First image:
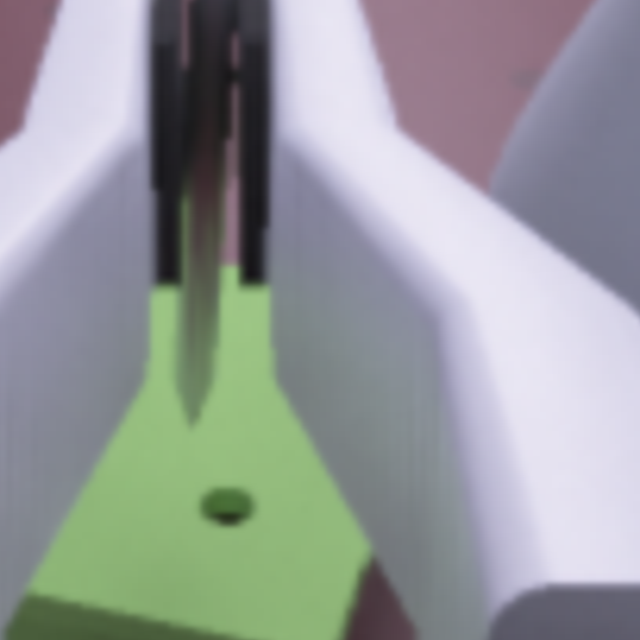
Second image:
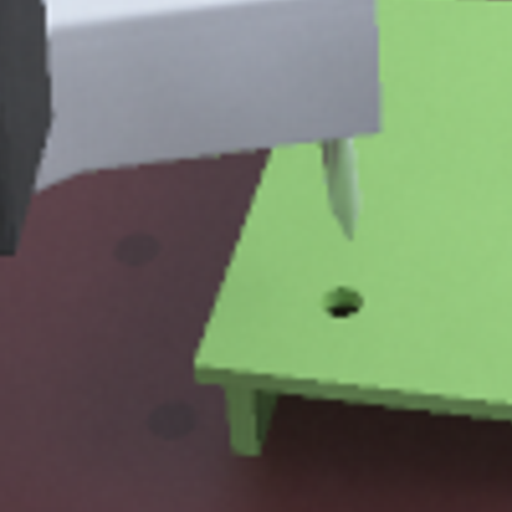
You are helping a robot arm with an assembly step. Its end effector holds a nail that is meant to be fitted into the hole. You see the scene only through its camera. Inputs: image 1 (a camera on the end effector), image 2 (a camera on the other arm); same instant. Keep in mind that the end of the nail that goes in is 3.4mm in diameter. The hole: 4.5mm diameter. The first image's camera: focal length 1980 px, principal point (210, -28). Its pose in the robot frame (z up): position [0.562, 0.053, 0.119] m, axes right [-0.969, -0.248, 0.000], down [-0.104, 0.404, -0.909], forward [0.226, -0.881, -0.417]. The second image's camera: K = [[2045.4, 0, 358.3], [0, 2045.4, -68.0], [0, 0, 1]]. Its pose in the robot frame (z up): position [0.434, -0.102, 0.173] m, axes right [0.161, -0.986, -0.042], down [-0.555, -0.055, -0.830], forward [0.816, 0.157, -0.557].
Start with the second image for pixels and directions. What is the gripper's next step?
Tilt the nail's rear end 3.1 degrees right and 2.8 degrees to the far side, pivoting on its tip. Shift the nail 1.3 mm left and 2.9 mm to the near side. Then slide it straight in.
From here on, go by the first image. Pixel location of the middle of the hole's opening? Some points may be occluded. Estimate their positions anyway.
(227, 506)
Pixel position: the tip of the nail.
(191, 427)
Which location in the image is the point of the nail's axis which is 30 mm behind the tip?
(209, 94)
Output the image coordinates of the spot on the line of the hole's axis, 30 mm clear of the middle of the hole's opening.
(228, 171)
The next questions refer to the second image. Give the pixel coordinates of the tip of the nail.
(350, 239)
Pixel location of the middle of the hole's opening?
(341, 302)
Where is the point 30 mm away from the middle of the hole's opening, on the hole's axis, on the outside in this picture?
(327, 82)
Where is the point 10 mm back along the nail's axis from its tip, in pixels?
(340, 171)
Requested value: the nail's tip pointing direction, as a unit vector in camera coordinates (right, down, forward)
[0.09, 0.80, 0.60]
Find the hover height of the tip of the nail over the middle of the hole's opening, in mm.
6.4 mm
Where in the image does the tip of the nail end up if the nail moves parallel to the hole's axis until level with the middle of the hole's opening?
(352, 283)
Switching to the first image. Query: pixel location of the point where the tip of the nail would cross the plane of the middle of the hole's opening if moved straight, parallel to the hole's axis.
(191, 493)
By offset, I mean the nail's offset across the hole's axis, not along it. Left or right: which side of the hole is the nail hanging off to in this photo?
left
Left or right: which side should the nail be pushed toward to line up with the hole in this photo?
right
